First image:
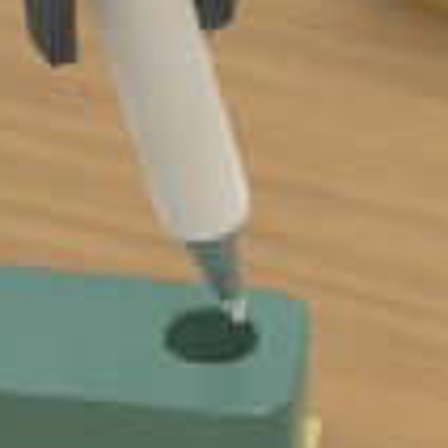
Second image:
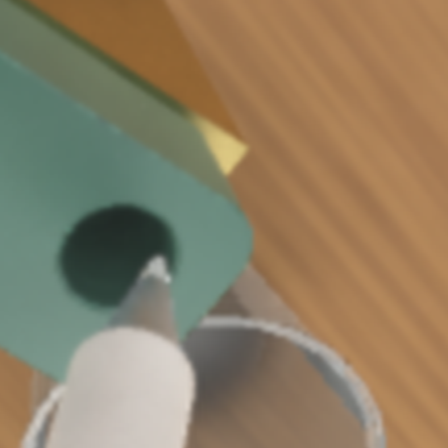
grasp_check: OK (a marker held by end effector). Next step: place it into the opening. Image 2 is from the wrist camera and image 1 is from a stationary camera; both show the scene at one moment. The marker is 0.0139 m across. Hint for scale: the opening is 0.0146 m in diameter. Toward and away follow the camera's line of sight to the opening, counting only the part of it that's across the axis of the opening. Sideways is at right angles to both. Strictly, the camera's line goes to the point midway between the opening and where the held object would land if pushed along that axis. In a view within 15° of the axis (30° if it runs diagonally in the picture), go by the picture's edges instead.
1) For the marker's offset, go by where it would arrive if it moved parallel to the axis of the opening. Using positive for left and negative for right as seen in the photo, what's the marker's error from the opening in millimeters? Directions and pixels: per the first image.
-4 mm
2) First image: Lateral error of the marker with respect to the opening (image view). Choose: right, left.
Right
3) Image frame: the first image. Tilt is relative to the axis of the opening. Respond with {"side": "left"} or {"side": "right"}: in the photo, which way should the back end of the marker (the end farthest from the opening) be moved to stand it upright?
{"side": "right"}
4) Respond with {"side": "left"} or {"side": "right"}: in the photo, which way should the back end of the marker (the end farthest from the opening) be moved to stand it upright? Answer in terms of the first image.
{"side": "right"}
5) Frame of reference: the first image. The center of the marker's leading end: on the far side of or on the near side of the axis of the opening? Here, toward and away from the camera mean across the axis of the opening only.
Far side
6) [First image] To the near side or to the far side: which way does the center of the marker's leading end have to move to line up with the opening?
Near side
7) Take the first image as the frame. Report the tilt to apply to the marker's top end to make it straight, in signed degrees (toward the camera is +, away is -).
-12°
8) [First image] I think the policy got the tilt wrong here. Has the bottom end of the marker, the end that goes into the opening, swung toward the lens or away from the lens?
away
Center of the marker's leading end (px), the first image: [238, 319]
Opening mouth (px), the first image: [210, 333]
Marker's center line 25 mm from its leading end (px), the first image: [205, 209]
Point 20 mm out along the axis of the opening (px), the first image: [210, 227]
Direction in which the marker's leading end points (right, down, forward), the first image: [0.15, 0.60, 0.78]
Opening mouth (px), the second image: [118, 259]
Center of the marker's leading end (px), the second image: [158, 262]
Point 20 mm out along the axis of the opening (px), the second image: [143, 338]
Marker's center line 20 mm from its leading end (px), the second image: [137, 352]
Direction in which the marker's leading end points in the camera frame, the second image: [0.27, -0.54, 0.79]
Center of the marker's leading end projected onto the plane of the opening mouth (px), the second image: [157, 258]
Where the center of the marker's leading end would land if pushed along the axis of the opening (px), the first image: [238, 325]
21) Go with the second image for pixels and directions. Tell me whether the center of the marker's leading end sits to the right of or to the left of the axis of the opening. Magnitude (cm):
0.5 cm right
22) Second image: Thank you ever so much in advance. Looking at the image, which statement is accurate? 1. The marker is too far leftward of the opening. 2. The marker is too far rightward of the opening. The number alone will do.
2
